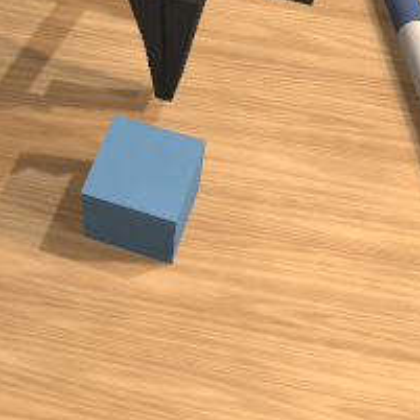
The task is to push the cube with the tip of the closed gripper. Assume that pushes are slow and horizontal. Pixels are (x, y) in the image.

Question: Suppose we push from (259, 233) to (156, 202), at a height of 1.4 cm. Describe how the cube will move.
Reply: It slides along with almost no turn.
